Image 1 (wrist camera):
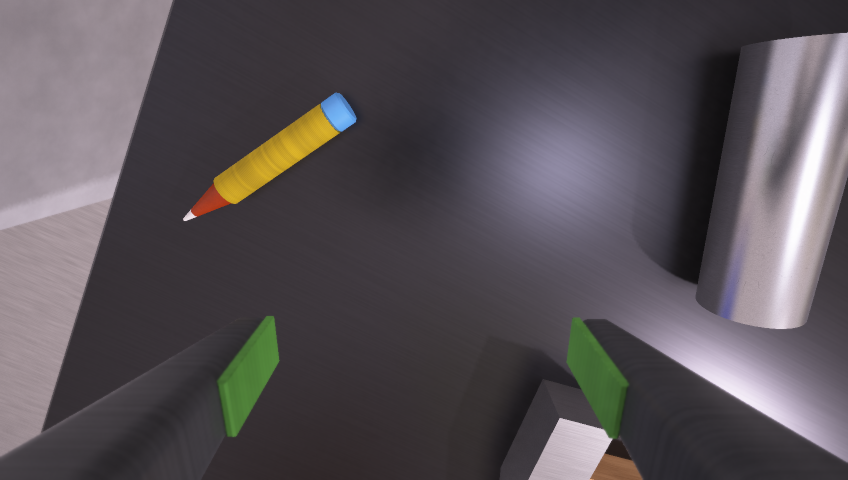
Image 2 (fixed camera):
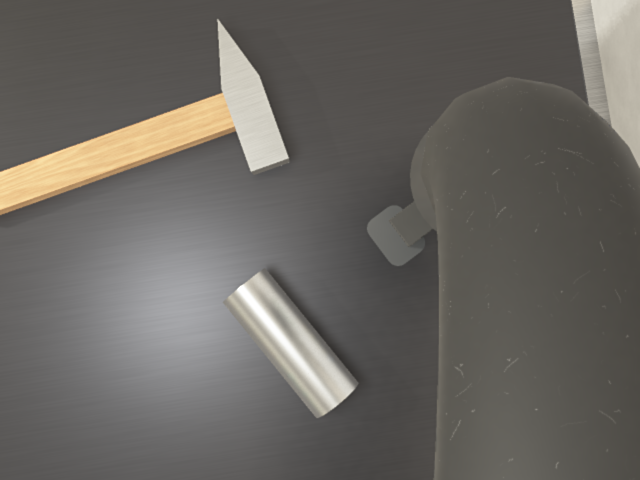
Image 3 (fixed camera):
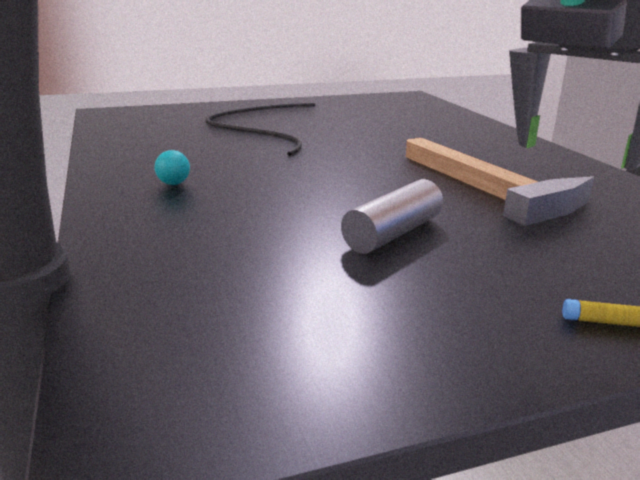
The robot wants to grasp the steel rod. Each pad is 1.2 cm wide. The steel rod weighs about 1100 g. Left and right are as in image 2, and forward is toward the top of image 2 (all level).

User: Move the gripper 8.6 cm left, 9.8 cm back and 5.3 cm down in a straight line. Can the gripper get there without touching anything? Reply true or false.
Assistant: true
